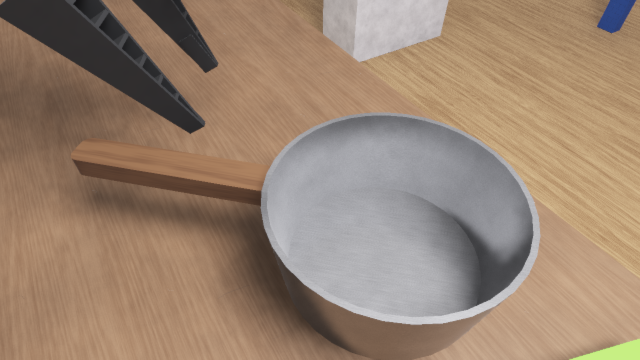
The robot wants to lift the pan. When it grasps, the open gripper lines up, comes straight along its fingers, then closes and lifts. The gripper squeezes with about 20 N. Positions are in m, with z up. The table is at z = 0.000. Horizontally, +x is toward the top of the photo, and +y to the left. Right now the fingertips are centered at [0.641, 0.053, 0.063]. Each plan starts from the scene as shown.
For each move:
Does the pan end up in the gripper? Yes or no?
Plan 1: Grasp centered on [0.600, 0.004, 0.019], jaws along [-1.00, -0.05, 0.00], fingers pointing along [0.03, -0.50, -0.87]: No
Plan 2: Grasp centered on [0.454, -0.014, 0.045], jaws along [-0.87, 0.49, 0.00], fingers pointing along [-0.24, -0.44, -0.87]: No
